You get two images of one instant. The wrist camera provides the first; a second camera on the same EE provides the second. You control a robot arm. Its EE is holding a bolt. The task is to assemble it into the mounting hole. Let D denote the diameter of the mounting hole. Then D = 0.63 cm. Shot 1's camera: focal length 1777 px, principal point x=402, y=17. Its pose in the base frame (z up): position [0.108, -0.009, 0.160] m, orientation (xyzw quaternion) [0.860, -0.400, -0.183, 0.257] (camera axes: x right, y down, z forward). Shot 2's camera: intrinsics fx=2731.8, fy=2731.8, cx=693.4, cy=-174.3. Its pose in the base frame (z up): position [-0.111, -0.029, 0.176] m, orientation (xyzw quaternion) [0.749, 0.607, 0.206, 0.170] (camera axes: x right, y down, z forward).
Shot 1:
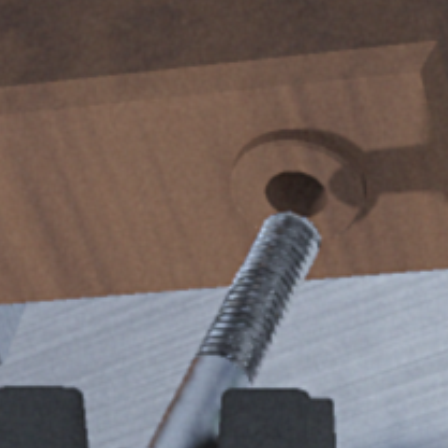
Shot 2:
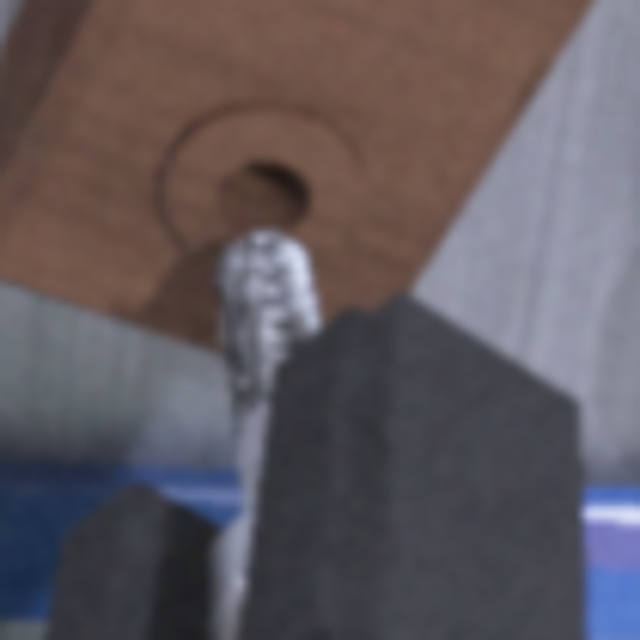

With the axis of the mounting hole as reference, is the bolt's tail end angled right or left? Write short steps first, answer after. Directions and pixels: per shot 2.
Tip at x=262, y=270
10 mm back along its center line: x=274, y=354
If it were straight, that would be at x=256, y=374
The difference has a component of 16.6 px right
At about 16.43 px/mm, that's 16.6 / 16.43 = 1.0 mm
Its tail end leans asin(1.0 / 10) = 6° that way, so its tip points left
Final answer: Right

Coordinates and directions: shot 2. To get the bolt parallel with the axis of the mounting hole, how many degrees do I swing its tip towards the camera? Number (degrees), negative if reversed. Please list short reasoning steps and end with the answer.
If it were straight, the bolt would be seen about 39° from end-on
It's seen about 31° from end-on
Its tail end leans 39 - 31 = 8° closer to the camera, so its tip points farther from the camera
Final answer: 8

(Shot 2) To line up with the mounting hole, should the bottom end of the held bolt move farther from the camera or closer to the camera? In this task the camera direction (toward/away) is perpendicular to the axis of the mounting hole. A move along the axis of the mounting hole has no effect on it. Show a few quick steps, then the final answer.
Shot 2: tip at x=262, y=270, mounting hole at x=263, y=198
Shot 1: tip at x=293, y=233, mounting hole at x=296, y=194
Let g be the gap along the axis, d the offset away from shot 2's camera, and s the offset to the right in shot 2
s ≈ 0.1 mm
In shot 2 it looks 4.6 mm out along the axis: 0.62 g + 0.79 d = 4.6
In shot 1 it looks 3.7 mm out along the axis: 0.68 g - 0.53 d - 0.5 s = 3.7
Solving: g = 6.2 mm, d = 0.9 mm
Final answer: Closer
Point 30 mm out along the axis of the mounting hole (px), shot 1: x=241, y=428
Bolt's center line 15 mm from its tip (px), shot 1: x=236, y=344
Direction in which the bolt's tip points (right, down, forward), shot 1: [0.29, -0.57, 0.77]
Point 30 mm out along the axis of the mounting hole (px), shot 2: x=246, y=525
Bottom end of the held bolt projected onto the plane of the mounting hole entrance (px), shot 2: x=265, y=210
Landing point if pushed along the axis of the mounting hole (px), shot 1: x=303, y=190
